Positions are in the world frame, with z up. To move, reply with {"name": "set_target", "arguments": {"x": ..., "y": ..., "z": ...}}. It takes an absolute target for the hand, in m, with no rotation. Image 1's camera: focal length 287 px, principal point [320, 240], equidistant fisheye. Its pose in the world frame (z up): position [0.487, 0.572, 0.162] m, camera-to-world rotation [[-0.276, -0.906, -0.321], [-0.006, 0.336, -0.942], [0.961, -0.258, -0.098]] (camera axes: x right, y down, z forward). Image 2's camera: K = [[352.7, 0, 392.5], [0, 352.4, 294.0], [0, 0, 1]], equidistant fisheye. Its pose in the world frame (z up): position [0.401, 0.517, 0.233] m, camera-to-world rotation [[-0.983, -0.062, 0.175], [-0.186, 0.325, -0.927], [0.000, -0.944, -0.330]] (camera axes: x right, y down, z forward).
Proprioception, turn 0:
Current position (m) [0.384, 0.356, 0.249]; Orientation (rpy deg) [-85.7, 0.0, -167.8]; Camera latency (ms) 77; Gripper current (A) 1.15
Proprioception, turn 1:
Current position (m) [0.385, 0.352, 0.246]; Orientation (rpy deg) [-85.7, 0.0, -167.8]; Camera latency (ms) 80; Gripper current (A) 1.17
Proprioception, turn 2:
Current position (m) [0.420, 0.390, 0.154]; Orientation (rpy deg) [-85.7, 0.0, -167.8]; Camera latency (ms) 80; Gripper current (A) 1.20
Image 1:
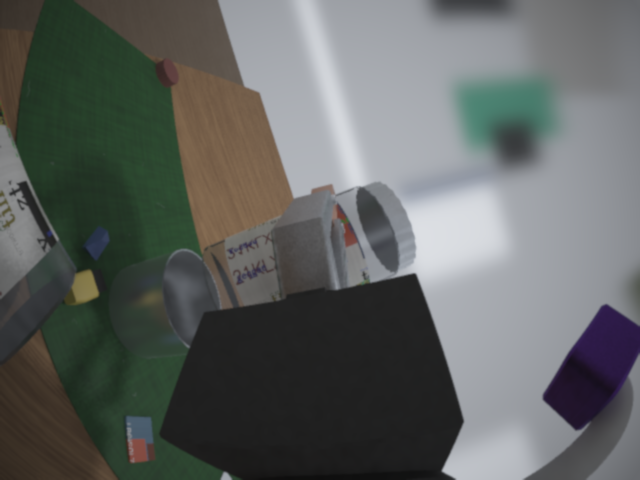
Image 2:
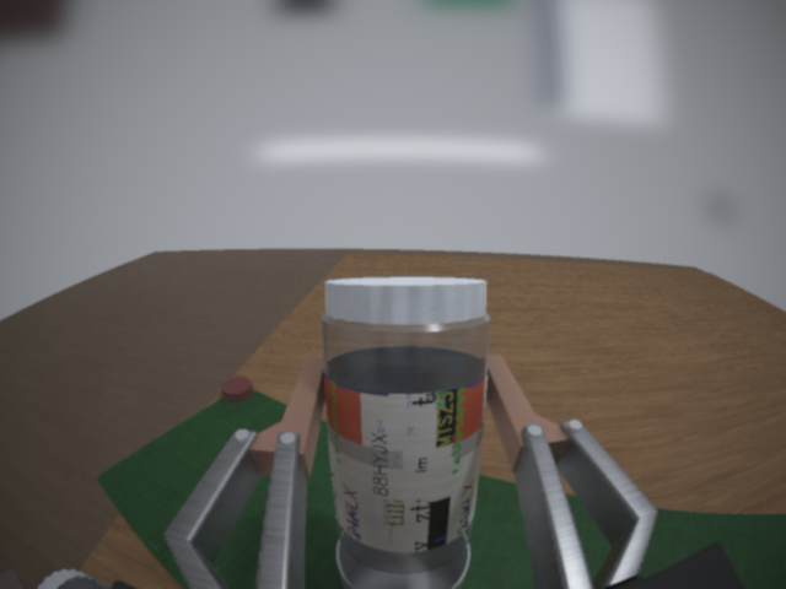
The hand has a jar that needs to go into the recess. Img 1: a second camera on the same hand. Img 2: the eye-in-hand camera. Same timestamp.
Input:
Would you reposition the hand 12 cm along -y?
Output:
{"name": "set_target", "arguments": {"x": 0.420, "y": 0.270, "z": 0.154}}
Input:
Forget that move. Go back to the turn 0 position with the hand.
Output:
{"name": "set_target", "arguments": {"x": 0.384, "y": 0.356, "z": 0.249}}
